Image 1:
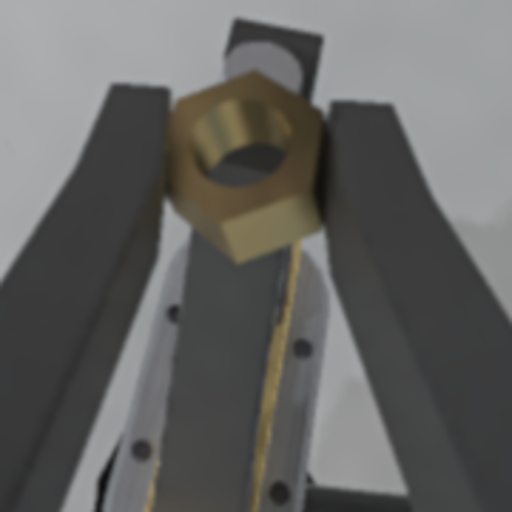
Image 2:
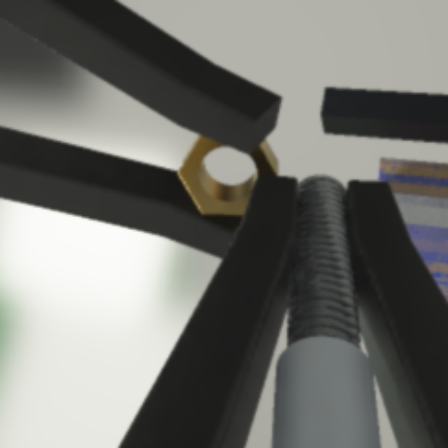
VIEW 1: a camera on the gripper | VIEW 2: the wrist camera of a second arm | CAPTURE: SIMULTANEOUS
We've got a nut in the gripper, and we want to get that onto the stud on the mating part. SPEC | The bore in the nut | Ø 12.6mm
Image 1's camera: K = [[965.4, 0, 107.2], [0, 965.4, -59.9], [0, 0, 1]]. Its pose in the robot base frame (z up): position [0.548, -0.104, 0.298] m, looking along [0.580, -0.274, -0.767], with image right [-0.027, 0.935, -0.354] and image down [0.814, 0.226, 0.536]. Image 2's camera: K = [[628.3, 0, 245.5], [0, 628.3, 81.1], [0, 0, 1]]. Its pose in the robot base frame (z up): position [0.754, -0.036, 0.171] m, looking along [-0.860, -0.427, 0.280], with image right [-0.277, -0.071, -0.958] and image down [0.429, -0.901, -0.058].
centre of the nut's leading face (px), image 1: [254, 184]
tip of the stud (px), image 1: [261, 71]
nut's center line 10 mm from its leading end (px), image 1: [239, 142]
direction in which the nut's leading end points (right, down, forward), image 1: [0.29, 0.69, 0.67]
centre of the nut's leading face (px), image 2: [227, 174]
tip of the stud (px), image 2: [320, 196]
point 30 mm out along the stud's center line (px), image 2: [318, 126]
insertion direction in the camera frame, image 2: [-0.09, 0.43, -0.90]
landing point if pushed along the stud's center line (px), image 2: [226, 181]
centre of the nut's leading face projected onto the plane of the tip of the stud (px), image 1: [253, 195]
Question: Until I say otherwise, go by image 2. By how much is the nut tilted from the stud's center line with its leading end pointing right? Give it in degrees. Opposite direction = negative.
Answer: +2
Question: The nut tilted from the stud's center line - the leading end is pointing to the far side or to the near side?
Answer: near side
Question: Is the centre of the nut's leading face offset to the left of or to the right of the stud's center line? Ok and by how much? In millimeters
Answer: left, 20.3 mm
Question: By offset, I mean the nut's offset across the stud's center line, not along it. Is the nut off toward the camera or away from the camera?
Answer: toward the camera
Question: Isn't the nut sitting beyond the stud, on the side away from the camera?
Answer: No
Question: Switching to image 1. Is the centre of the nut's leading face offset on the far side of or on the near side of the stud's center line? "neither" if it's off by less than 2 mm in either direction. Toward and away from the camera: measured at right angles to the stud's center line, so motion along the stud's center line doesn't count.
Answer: near side
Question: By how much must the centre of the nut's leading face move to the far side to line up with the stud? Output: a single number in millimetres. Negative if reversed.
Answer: +20.3
